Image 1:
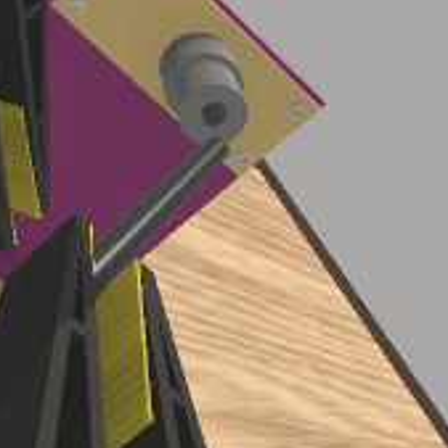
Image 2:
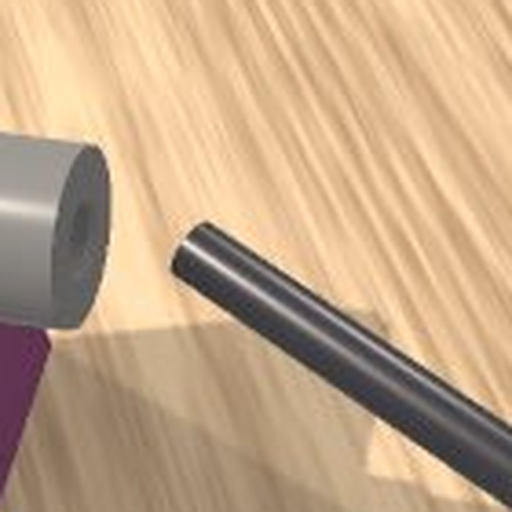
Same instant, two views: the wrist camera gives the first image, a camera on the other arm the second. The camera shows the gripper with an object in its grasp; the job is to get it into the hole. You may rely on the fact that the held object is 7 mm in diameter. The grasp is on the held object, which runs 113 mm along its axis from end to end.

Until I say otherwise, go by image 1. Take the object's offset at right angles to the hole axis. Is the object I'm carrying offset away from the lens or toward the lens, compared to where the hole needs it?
It's offset away from the lens.
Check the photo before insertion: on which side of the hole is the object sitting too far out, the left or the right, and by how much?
The left, 2.1 mm
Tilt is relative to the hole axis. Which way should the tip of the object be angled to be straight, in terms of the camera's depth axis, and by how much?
Toward the camera, 22.5°
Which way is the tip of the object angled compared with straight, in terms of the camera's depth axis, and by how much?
Away from the camera, 22.5°
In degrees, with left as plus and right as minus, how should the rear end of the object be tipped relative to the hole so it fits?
-15.4°
